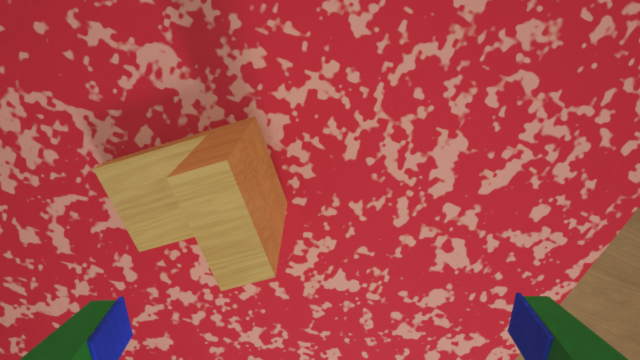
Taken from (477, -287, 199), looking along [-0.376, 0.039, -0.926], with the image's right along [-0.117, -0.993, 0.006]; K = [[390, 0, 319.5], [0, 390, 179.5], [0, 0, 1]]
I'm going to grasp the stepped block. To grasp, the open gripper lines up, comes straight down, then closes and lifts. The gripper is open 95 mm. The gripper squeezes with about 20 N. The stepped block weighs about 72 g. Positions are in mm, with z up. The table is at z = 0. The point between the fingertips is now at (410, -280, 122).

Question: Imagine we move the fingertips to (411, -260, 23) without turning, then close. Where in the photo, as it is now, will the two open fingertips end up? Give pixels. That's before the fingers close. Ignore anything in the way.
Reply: (180, 175) and (376, 174)

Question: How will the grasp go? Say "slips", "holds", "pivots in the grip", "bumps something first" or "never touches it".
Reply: holds
